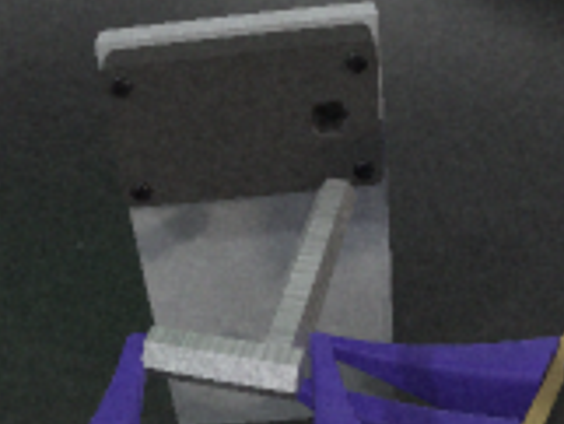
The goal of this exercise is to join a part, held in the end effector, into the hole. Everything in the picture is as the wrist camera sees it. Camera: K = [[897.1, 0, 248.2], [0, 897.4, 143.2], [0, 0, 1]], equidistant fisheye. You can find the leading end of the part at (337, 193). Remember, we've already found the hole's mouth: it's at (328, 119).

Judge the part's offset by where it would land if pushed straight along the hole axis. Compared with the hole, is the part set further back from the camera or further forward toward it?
Further back
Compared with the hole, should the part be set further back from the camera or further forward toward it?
Further forward
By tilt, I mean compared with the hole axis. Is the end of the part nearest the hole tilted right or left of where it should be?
right
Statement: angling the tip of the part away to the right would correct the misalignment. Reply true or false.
false
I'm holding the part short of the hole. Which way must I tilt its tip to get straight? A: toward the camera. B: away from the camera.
A
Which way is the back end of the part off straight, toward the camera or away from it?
Toward the camera, by 5°.
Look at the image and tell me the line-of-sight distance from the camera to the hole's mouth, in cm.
23.7 cm
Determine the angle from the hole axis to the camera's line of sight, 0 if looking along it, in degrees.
27°
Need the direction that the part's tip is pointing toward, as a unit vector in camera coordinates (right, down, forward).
[0.25, -0.43, 0.87]
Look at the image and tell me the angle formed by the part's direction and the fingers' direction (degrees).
14°
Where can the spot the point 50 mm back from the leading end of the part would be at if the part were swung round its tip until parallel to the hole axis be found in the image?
(357, 325)
